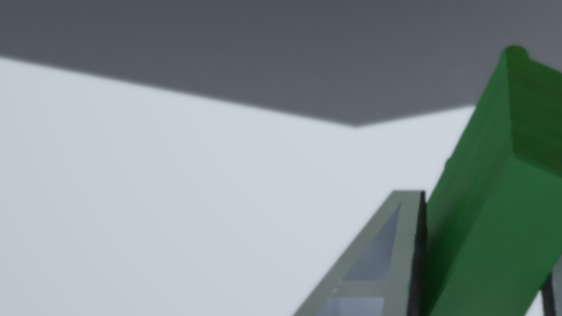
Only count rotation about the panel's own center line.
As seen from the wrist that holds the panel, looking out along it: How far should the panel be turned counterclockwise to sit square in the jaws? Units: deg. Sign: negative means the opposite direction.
25

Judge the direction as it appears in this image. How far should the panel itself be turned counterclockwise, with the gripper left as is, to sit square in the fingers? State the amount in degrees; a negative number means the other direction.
25

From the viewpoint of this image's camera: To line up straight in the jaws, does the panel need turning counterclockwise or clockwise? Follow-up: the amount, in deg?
25 degrees counterclockwise
